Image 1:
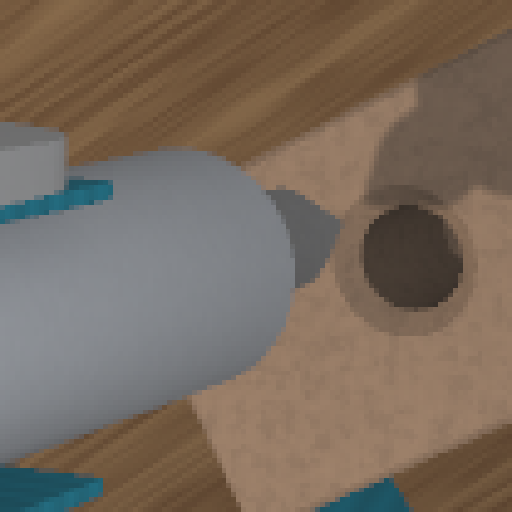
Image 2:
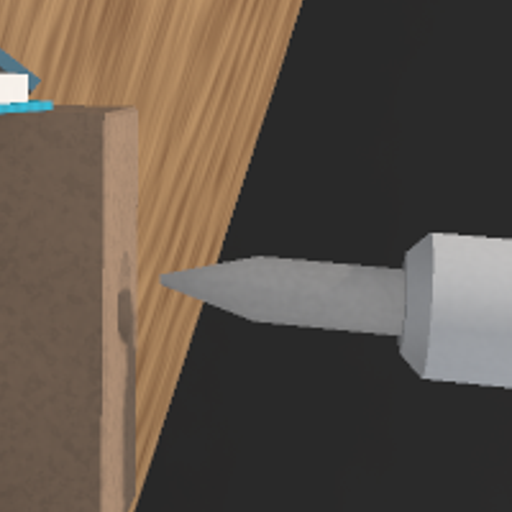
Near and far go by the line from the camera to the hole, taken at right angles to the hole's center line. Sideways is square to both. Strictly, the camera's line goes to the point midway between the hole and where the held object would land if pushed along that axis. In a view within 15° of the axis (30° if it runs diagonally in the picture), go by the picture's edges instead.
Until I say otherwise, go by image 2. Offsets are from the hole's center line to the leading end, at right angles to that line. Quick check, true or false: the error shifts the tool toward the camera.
False
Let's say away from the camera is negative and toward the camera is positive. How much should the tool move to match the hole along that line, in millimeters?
+3.4 mm
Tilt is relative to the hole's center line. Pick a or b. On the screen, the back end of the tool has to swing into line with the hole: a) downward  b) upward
b
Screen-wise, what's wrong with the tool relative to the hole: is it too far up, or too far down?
It's too far up on the screen.
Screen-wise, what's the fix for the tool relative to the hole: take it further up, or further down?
Take it further down on the screen.
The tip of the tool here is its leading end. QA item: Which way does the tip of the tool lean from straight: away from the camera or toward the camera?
The tip leans 2° toward the camera.
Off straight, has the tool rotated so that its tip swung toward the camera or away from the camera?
Toward the camera
